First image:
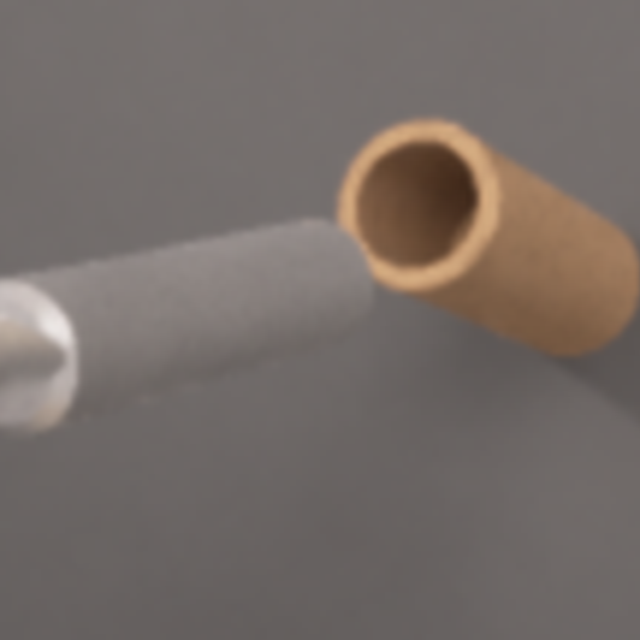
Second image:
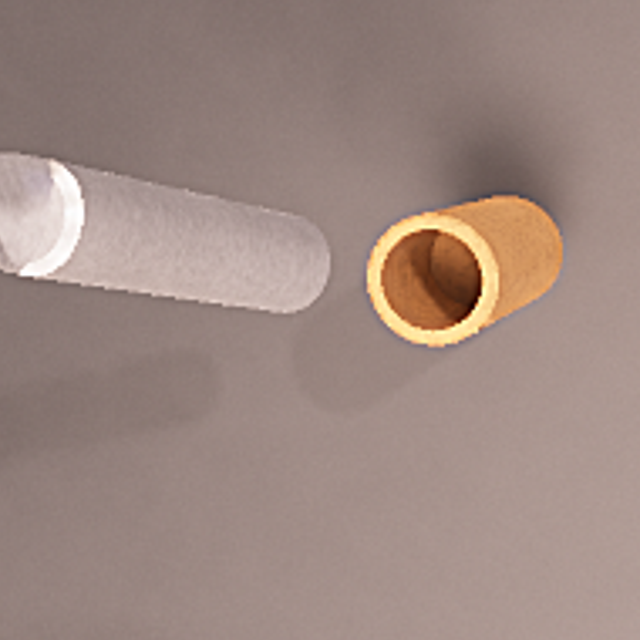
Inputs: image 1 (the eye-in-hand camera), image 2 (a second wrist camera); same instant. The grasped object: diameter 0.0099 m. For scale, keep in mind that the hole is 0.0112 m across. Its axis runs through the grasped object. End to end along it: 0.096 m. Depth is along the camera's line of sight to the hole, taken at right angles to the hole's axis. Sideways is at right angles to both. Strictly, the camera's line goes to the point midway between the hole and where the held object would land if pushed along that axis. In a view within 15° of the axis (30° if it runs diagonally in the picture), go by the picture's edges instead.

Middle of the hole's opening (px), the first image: [416, 204]
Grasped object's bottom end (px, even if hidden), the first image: [321, 282]
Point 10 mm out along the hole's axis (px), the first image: [372, 181]
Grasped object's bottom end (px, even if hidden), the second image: [291, 264]
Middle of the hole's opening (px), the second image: [431, 280]
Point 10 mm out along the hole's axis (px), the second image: [409, 288]
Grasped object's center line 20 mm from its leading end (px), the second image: [183, 244]
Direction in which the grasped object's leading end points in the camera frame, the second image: [0.62, 0.14, 0.77]
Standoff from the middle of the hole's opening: 20.5 mm
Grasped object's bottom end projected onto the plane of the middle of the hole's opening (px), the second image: [346, 249]
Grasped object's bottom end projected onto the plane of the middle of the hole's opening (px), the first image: [416, 321]
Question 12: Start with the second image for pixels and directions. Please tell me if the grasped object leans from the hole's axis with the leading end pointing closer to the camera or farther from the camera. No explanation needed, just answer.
Closer
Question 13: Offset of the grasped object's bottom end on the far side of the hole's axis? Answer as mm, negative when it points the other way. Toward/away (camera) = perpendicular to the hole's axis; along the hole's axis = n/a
7.9
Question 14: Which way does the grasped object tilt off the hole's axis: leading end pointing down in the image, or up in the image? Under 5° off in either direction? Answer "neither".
Down
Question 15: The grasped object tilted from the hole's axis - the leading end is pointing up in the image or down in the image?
Down
